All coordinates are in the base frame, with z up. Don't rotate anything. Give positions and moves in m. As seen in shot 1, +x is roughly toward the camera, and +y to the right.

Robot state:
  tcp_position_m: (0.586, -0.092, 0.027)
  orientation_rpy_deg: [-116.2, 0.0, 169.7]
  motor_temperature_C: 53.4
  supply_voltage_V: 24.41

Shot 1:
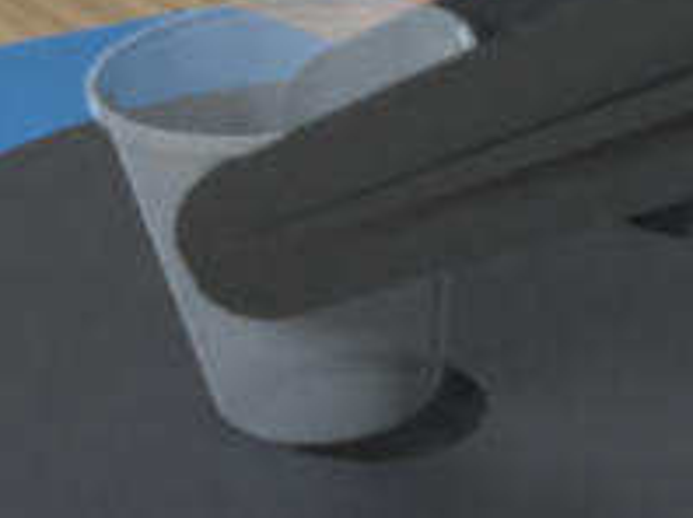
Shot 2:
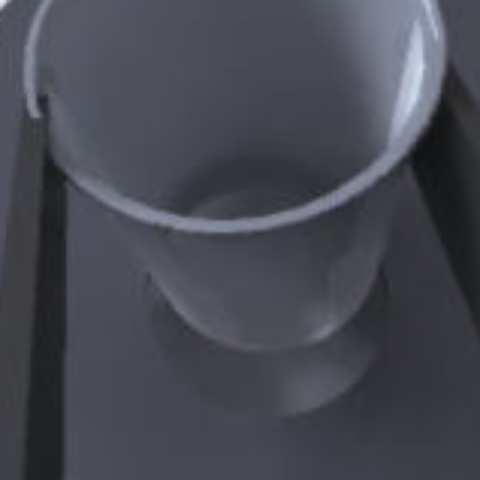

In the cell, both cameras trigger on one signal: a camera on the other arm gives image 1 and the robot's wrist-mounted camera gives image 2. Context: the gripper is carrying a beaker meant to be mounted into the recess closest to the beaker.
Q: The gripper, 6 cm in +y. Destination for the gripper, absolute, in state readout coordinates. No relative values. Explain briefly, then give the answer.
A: Now at (0.586, -0.092, 0.027)
Move by (0.000, 0.060, 0.000)
x: 0.586 + 0.000 = 0.586
y: -0.092 + 0.060 = -0.032
z: 0.027 + 0.000 = 0.027
Answer: (0.586, -0.032, 0.027)
